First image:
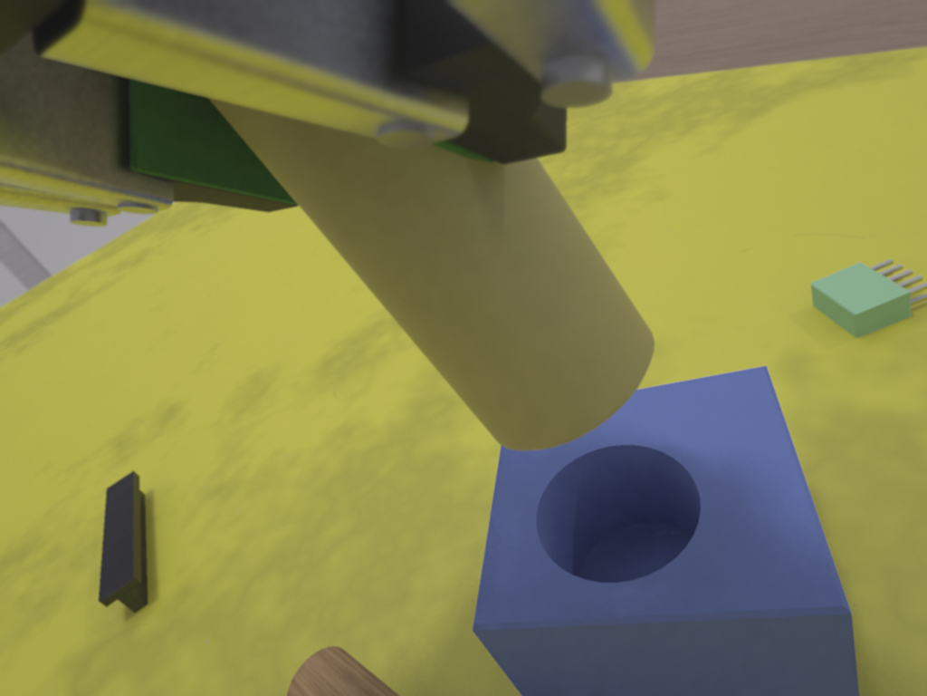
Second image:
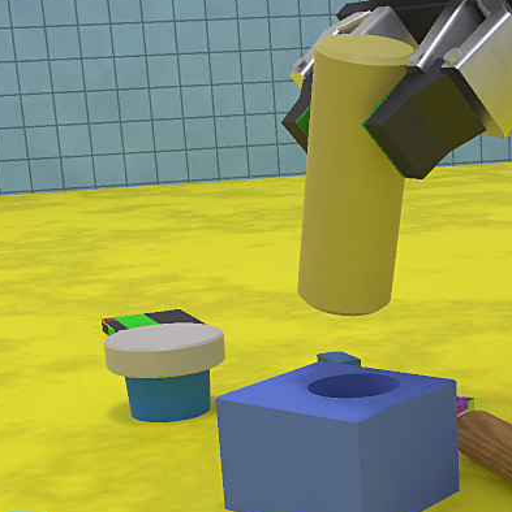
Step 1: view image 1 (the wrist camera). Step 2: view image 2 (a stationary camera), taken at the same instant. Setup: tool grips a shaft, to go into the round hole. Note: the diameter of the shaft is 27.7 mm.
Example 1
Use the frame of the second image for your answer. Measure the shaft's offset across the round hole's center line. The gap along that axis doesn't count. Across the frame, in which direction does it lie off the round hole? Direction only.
left

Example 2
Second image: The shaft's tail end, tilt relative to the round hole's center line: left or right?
Right

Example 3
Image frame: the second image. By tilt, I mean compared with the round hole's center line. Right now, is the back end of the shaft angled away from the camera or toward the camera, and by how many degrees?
Toward the camera, 14 degrees

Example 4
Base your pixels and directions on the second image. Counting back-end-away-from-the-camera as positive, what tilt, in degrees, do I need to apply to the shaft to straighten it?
14 degrees

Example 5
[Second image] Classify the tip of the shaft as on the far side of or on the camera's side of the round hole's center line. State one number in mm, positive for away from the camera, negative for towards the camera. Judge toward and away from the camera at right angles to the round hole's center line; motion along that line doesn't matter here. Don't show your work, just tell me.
-0.4

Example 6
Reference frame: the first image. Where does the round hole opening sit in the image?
(614, 507)

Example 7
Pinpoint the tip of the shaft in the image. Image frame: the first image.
(573, 388)

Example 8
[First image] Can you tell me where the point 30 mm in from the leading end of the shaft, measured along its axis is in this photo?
(453, 226)

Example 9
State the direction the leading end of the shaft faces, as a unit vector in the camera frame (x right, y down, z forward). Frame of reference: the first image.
[0.59, 0.73, 0.33]

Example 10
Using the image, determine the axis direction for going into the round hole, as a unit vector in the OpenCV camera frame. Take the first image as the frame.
[0.39, 0.75, 0.53]

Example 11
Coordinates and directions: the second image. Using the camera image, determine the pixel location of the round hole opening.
(353, 385)

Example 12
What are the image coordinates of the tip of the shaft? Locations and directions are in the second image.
(343, 297)

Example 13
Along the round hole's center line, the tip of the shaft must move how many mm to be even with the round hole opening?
27.0 mm

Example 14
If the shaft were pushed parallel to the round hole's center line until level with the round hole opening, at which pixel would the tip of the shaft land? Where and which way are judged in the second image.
(348, 386)

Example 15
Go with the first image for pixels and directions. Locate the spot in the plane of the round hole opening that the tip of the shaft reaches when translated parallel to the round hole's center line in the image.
(619, 500)

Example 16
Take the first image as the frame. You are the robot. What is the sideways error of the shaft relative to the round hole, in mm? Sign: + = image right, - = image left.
+1.3 mm

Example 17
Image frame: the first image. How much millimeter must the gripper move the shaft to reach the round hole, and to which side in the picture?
1.3 mm to the left

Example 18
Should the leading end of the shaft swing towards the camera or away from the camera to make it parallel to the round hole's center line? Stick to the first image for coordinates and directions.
Away
